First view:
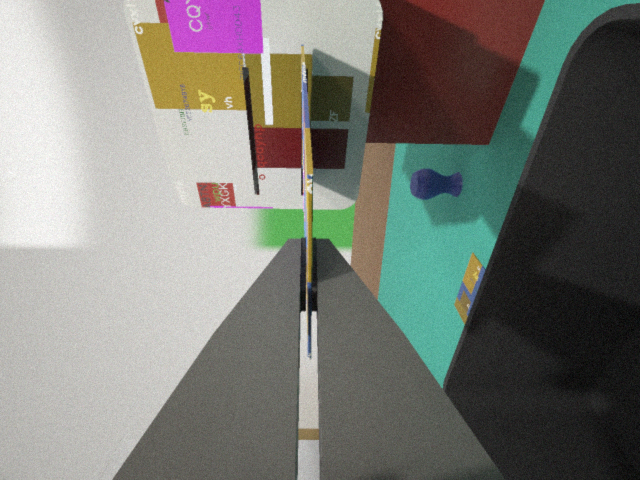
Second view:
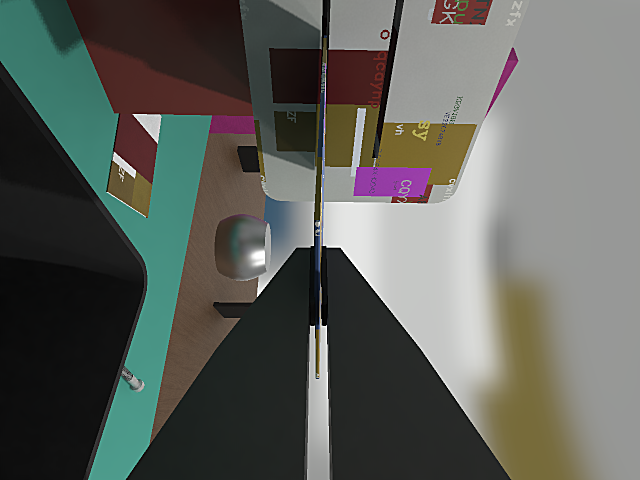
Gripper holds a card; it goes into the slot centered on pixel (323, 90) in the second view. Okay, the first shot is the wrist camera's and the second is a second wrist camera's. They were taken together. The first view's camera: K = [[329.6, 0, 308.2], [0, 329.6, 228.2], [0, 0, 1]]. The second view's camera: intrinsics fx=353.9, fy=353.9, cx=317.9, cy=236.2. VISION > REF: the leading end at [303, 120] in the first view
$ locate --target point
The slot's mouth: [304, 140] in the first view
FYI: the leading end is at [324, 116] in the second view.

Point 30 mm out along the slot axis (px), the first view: [303, 176]
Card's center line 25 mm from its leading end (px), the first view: [304, 149]
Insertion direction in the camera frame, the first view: [0.00, -0.63, 0.78]
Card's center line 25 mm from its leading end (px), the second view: [323, 153]
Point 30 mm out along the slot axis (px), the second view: [324, 135]
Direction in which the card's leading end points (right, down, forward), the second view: [0.03, -0.71, 0.70]
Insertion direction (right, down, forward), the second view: [0.00, -0.73, 0.69]
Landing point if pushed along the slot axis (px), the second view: [324, 114]
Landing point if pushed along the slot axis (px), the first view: [303, 118]
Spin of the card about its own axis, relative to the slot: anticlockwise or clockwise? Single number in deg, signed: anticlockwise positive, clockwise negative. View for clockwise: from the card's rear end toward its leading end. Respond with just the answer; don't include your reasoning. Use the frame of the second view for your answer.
+1.1
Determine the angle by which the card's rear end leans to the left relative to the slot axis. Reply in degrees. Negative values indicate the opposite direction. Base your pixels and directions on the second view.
+1.5
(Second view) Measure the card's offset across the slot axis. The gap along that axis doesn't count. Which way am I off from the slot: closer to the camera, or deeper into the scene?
Deeper into the scene.
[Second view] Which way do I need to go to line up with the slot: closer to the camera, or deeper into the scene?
Closer to the camera.
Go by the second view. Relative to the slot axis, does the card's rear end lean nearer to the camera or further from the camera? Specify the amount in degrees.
1.4 degrees nearer
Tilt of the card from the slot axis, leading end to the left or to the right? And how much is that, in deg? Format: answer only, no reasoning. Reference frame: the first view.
1.6 degrees left
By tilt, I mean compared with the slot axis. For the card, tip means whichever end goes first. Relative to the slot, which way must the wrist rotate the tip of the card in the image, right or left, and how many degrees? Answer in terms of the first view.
Right, 1.6 degrees
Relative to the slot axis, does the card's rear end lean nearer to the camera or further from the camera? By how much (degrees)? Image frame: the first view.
1.3 degrees further
